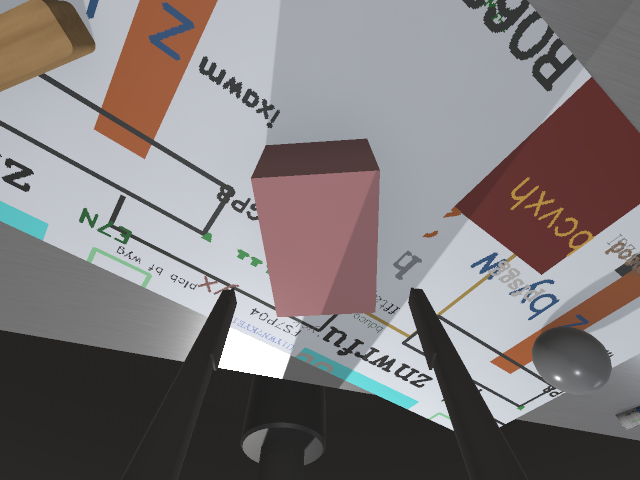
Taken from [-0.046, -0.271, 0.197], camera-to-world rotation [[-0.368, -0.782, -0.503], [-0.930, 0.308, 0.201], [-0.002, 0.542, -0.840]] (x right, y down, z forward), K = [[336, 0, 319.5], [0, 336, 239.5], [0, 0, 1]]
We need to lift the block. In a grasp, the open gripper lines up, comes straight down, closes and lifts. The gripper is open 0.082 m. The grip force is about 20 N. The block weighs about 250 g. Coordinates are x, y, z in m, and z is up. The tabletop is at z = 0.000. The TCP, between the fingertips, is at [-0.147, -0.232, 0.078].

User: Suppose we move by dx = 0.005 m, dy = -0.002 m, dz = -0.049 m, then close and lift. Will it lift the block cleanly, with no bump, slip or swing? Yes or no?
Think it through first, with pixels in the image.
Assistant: Open fingertips: [252, 232] and [391, 231]
Their height above the table: 0.029 m
Way in: clear.
The fingers overlap it by 0.022 m from their tips.
Width at the pads: 0.060 m
Once gripped, the pads press on it head-on.
Weight: about 250 g
Center of mass: [321, 229], 0.001 m horizontally from the middle of where it's gripped
The pads can hold that.
Answer: Yes

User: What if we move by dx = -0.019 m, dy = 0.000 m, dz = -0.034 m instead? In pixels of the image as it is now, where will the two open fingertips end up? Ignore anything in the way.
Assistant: [264, 278] and [404, 278]

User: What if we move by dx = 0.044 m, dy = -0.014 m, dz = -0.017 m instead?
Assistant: [221, 192] and [408, 191]

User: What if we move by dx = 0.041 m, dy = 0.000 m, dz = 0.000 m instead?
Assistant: [186, 227] and [386, 226]

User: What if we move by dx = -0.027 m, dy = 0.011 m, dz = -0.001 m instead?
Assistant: [242, 335] and [399, 334]

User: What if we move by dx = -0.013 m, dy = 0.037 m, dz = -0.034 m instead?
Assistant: [204, 288] and [341, 287]

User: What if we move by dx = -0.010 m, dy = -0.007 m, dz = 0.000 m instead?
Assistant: [257, 305] and [427, 304]

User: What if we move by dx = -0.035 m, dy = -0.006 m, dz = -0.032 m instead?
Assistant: [283, 297] and [420, 296]
